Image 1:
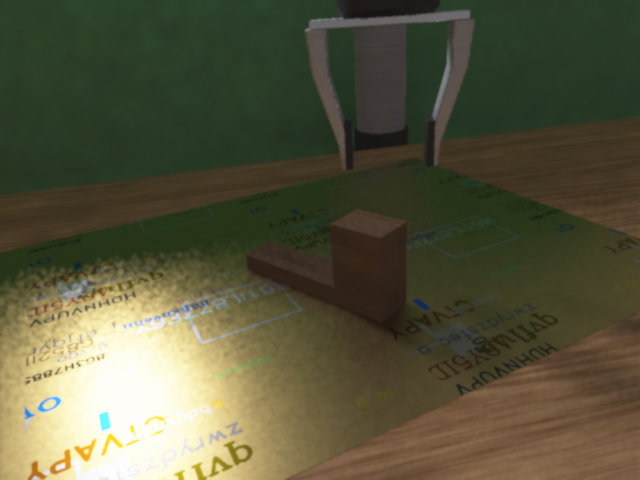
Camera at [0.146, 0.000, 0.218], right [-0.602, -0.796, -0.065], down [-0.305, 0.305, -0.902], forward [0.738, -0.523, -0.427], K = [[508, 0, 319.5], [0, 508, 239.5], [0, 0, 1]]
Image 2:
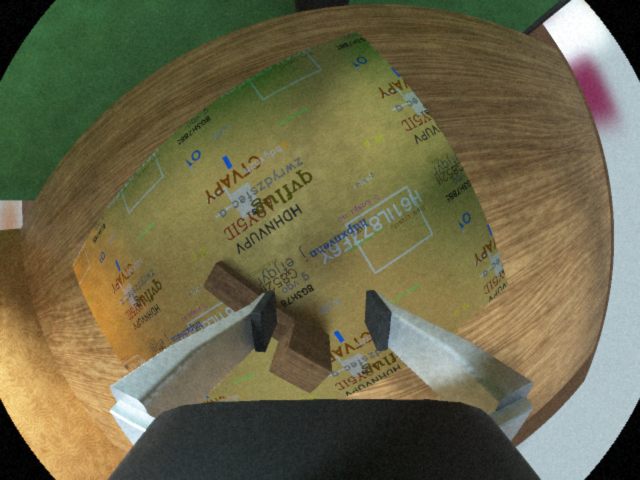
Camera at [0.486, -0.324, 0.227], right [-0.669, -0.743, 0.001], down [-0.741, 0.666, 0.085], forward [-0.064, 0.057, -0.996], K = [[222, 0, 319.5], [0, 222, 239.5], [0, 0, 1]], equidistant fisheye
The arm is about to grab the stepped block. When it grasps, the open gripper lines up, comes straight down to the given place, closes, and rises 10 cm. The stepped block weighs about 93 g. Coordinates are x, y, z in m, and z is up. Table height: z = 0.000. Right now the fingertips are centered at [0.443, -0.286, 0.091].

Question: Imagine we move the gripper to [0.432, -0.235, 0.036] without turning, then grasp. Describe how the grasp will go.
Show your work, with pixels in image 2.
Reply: Open fingertips: [258, 325] and [319, 327]
Their height above the table: 0.036 m
Way in: clear.
The fingers overlap it by 0.033 m from their tips.
They only catch its edge, so the first finger pushes it aside.
Answer: A finger catches its edge, and pushes it aside.
